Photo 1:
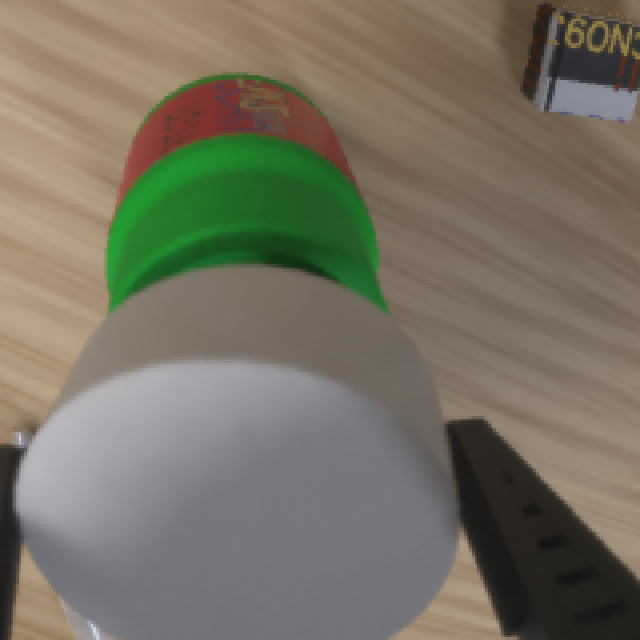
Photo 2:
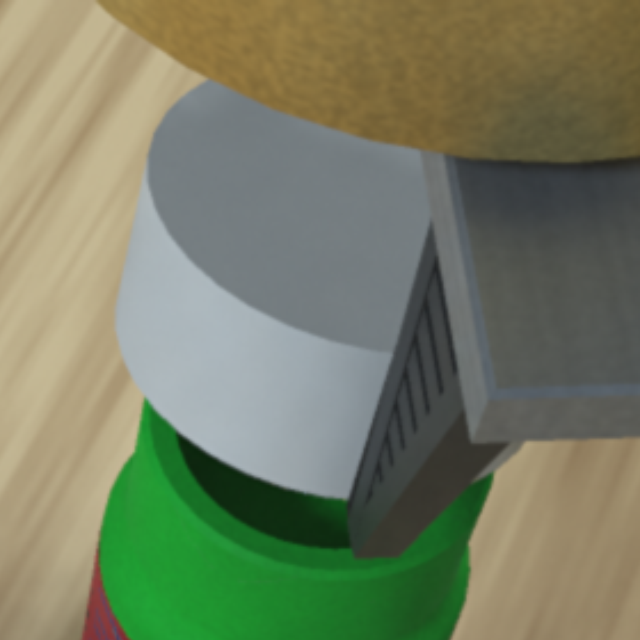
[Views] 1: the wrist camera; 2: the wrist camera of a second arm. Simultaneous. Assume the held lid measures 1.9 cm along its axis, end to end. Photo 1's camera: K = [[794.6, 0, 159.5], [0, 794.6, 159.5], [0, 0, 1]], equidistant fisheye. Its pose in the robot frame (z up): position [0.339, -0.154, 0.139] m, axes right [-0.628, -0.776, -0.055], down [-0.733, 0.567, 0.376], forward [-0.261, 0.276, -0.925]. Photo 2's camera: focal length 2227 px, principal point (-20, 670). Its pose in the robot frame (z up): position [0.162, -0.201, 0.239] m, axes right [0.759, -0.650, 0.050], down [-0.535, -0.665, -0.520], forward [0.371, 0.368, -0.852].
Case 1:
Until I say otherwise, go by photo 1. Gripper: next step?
Tilt the held lid's tail end 7° right and 5° to the far side, pivoting on its leading end. Shift the held lid 1.4 mm to the near side. Then guide it straight on.
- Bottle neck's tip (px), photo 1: (248, 354)
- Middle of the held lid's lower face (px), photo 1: (251, 432)
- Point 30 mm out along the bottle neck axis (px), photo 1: (259, 532)
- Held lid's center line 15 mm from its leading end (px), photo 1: (236, 522)
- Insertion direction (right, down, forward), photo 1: [0.05, -0.38, 0.93]
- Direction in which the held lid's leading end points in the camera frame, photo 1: [0.19, -0.31, 0.93]
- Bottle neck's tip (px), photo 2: (320, 428)
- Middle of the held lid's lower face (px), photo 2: (329, 344)
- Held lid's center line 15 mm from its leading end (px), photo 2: (367, 225)
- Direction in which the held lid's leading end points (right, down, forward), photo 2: [-0.11, 0.63, 0.77]
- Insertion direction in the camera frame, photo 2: [-0.05, 0.52, 0.85]
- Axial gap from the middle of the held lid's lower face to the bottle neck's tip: 13.3 mm
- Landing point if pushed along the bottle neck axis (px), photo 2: (306, 427)
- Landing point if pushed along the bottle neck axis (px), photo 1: (247, 363)

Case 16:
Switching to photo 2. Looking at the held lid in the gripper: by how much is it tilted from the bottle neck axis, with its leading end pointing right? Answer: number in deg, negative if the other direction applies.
-1
